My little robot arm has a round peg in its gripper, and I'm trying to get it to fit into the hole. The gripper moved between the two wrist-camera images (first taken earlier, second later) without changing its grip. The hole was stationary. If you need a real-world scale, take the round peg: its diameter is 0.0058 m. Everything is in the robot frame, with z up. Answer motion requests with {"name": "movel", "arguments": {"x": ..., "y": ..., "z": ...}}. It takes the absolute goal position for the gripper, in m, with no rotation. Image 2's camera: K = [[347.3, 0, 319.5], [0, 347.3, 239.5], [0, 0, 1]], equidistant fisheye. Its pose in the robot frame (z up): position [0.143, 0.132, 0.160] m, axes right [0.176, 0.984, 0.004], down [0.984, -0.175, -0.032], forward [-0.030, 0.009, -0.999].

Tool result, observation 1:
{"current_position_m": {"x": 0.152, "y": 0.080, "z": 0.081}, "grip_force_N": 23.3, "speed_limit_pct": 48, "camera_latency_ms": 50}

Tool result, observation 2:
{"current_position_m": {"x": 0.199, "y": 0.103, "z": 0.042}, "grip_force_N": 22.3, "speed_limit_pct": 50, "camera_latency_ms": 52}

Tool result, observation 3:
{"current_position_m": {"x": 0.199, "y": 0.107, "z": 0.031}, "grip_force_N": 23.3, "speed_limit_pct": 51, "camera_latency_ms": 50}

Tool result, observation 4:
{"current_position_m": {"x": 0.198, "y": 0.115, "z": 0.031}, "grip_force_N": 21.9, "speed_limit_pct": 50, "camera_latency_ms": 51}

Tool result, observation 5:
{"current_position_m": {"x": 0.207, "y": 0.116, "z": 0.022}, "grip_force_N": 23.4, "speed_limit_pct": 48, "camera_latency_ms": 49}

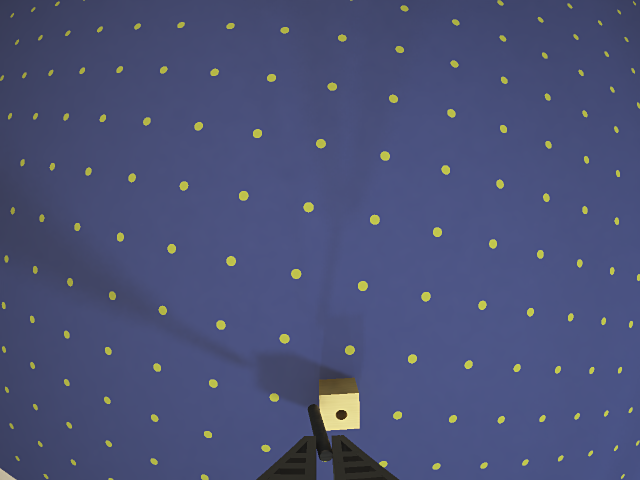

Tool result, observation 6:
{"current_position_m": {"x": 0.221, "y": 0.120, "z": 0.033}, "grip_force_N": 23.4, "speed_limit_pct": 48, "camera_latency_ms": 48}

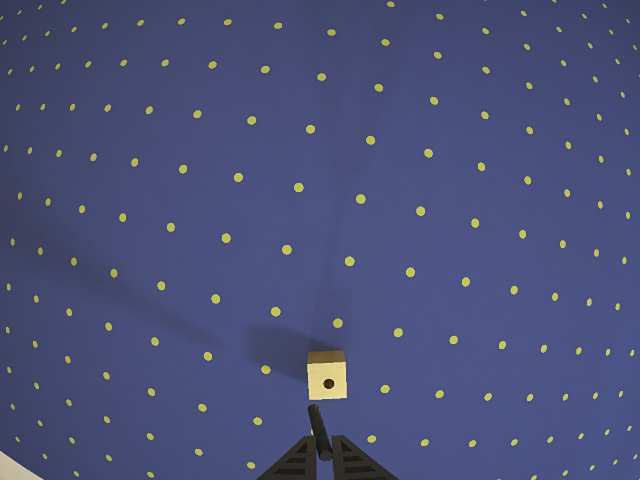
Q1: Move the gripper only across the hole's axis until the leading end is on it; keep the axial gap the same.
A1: {"name": "movel", "arguments": {"x": 0.214, "y": 0.129, "z": 0.033}}
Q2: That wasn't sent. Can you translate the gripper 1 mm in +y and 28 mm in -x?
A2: {"name": "movel", "arguments": {"x": 0.193, "y": 0.121, "z": 0.033}}
